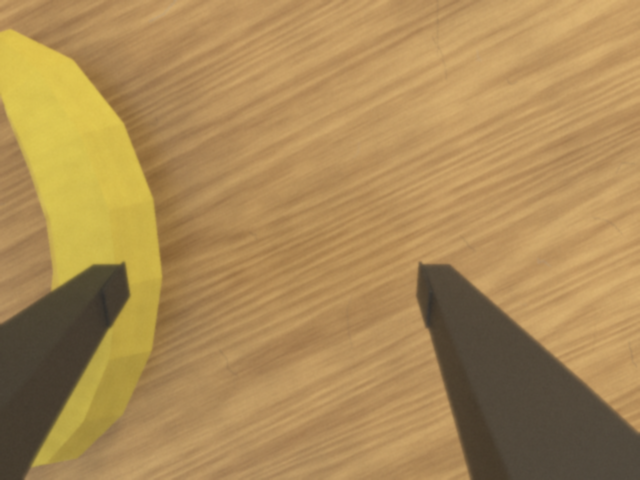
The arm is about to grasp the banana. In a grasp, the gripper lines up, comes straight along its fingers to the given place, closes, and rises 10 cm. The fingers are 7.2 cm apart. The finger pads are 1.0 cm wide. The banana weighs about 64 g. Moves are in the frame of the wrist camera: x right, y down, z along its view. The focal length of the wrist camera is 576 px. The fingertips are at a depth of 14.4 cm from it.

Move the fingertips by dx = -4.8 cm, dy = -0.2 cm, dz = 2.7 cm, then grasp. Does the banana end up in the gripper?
Yes
